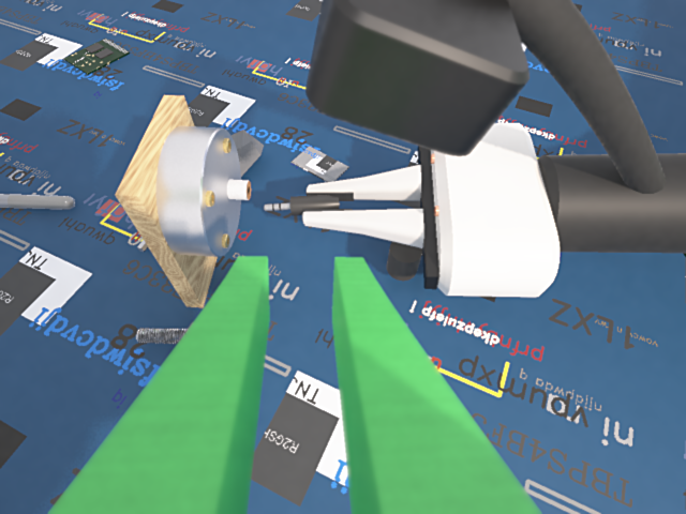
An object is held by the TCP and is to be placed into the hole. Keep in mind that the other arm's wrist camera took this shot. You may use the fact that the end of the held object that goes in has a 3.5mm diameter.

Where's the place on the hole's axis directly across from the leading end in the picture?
[262, 191]
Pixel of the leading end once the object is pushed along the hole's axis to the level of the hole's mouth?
[250, 206]
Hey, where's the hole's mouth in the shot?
[248, 190]
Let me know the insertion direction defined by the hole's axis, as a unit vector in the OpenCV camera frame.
[-1.00, -0.06, 0.02]
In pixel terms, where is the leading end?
[264, 207]
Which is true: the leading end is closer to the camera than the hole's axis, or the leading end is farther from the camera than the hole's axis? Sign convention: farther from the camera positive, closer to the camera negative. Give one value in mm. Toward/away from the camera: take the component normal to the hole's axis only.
5.7
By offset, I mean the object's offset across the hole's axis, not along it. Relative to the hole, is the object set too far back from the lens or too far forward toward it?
Too far back from the lens, 5.7 mm.
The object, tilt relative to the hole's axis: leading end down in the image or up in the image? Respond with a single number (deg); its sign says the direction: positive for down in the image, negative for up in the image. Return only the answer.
6
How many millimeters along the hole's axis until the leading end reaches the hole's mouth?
7.1 mm
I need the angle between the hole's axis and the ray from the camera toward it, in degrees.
76
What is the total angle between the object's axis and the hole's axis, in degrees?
7
